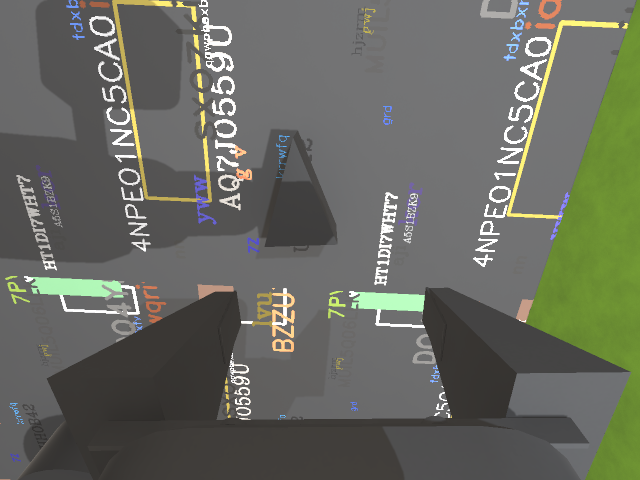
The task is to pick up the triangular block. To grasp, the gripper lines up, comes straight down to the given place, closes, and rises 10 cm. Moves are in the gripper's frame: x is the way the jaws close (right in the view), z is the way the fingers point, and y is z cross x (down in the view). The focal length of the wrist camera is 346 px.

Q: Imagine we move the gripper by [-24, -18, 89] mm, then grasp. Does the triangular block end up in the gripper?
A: Yes.

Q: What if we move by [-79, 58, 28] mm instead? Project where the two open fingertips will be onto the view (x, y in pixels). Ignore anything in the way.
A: [105, 376] and [231, 374]

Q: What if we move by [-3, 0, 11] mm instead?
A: [237, 290] and [407, 287]

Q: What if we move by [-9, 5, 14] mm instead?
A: [227, 296] and [389, 293]
